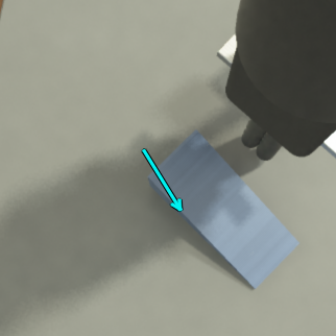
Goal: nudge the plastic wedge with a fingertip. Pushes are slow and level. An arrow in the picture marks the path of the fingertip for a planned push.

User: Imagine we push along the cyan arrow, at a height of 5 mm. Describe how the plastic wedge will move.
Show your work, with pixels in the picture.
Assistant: The push goes from (143, 150) to (180, 209).
In the picture, it goes mostly down.
The center of mass is at (210, 197).
The push's line passes left of the center of mass.
Pushing down, left of the center of mass, turns it counterclockwise.
Answer: It slides, and turns counterclockwise by about 25° (seen from above).
